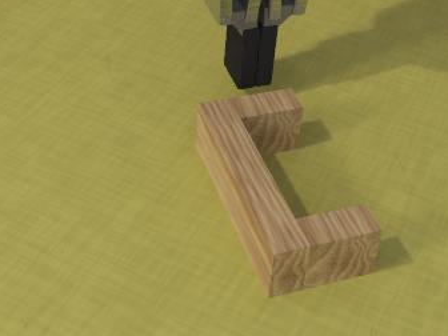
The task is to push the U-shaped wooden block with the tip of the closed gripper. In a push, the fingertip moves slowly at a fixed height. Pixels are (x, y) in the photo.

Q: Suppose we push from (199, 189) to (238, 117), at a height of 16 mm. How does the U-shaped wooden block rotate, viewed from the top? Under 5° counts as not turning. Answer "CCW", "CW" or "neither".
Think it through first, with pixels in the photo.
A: In the photo, it goes mostly up.
The center of mass is at (266, 186).
The push's line passes left of the center of mass.
Pushing up, left of the center of mass, turns it clockwise.
Answer: CW
